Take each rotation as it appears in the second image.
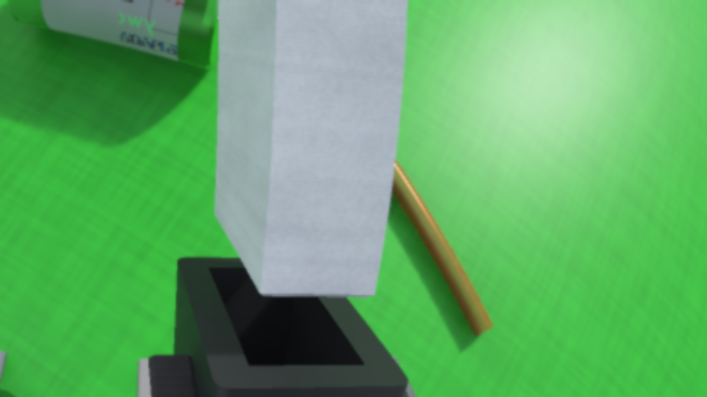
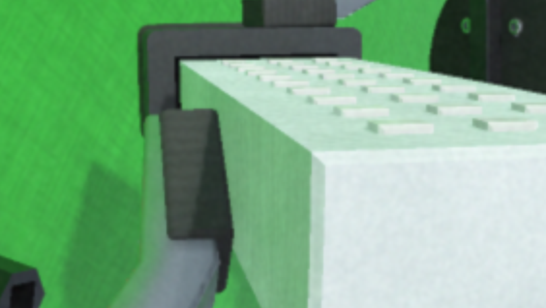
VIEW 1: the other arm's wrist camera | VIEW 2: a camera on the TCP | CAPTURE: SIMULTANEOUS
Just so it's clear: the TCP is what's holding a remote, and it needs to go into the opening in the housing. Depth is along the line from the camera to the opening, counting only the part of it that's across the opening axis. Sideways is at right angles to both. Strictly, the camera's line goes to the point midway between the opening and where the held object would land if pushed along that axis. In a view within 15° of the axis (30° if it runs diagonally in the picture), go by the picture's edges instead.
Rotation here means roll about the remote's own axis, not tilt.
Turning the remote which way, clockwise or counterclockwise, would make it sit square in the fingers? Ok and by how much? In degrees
0.0°

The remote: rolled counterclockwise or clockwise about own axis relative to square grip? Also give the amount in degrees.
0.0°
